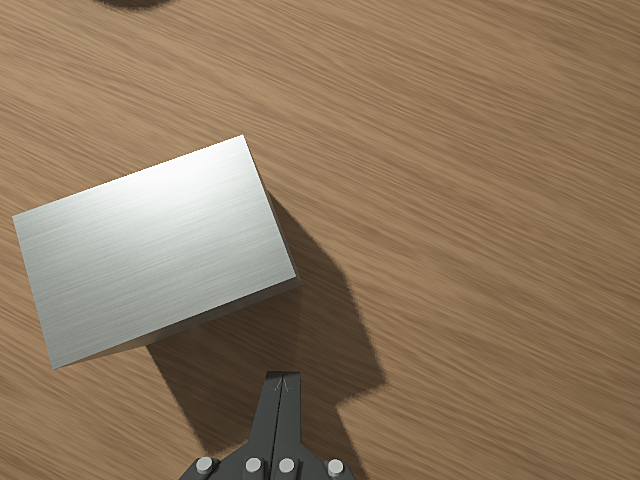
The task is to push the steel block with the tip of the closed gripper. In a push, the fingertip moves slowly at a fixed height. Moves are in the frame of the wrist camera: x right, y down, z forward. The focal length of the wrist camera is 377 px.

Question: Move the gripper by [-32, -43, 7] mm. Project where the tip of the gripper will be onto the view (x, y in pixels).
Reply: [213, 285]

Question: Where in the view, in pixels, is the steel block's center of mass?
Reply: [186, 257]

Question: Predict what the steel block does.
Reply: It slides along with almost no turn.

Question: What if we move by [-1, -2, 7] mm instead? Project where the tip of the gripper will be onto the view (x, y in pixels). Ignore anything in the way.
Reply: [283, 374]

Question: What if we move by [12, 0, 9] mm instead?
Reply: [312, 379]

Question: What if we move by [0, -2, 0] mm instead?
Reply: [284, 381]
